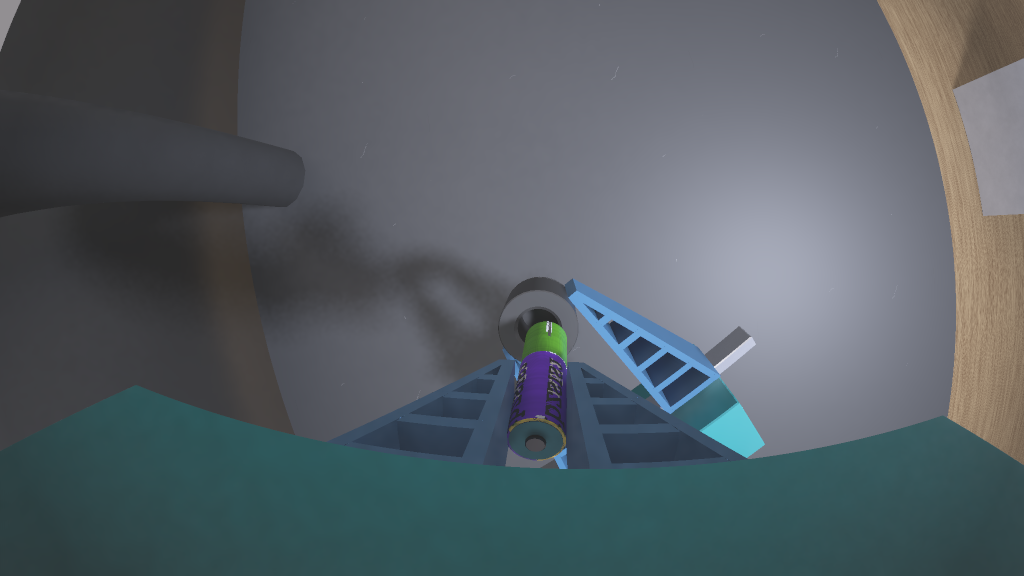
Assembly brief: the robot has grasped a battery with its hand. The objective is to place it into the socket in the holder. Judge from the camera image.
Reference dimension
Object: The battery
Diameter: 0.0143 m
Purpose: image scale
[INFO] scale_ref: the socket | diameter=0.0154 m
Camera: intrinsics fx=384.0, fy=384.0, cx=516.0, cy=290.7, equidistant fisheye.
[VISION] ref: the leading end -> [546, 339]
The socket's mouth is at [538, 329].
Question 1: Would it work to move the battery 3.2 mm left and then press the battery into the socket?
Not yet. Tilt the battery's back end 8° to the near side, pivoting on its leading end. Then make that move, and guide it straight in.

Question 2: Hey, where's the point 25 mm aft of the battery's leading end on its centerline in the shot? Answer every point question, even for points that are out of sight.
[542, 381]

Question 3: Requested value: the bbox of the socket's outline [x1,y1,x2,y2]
[517, 309, 558, 348]

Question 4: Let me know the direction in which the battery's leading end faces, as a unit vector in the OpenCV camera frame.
[0.12, -0.37, 0.92]

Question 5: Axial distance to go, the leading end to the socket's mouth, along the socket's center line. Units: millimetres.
9.2 mm

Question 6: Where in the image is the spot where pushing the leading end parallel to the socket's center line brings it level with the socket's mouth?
[546, 330]
